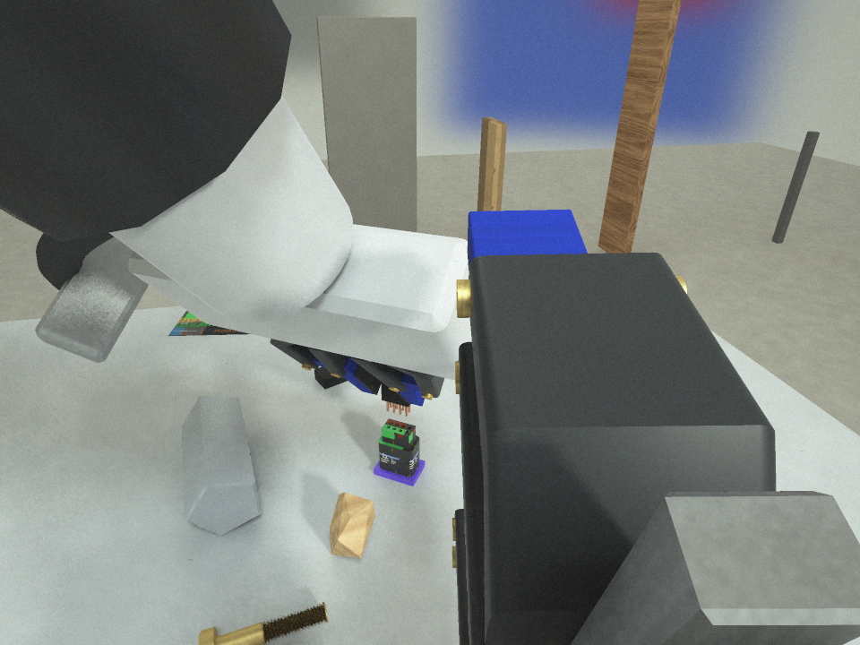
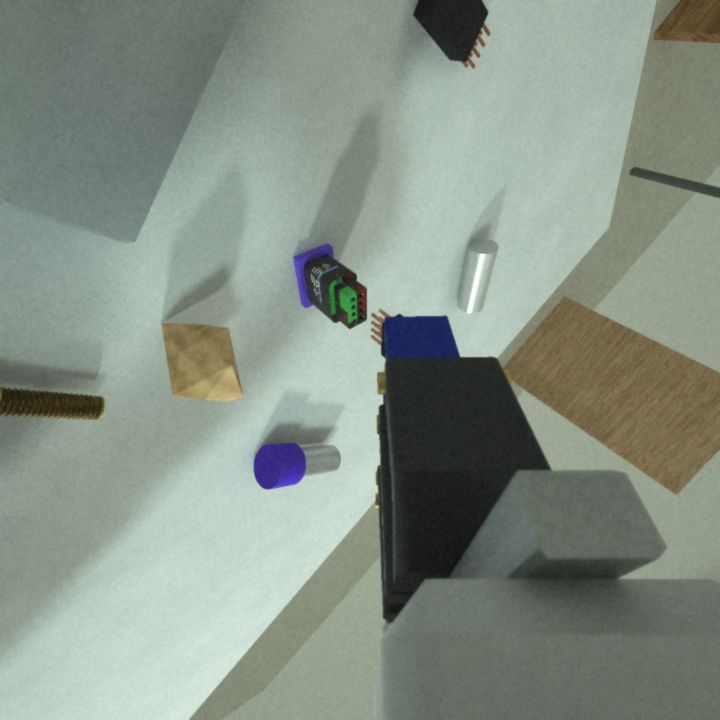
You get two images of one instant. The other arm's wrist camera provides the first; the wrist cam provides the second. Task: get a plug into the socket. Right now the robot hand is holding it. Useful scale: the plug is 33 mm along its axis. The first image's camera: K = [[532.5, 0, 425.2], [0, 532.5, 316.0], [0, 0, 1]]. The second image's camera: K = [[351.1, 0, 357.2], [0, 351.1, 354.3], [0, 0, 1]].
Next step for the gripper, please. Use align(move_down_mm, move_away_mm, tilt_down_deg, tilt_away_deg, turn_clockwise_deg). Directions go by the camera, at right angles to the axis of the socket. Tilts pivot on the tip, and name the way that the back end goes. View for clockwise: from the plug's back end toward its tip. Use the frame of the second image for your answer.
align(-0.1, -0.1, 0, 0, 0)
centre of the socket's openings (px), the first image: [398, 427]
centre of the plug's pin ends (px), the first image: [398, 411]
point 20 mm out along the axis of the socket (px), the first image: [398, 396]
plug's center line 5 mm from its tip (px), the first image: [398, 403]
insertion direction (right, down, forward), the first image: [-0.01, 0.88, 0.47]
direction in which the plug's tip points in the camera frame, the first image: [-0.01, 0.88, 0.47]
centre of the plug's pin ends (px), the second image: [375, 323]
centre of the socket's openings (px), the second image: [357, 308]
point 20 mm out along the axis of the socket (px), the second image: [393, 336]
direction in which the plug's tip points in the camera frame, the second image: [-0.62, -0.56, 0.55]
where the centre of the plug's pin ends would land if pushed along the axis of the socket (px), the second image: [357, 309]
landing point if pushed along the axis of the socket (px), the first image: [399, 427]
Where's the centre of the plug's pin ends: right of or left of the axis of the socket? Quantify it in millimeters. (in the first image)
0 mm
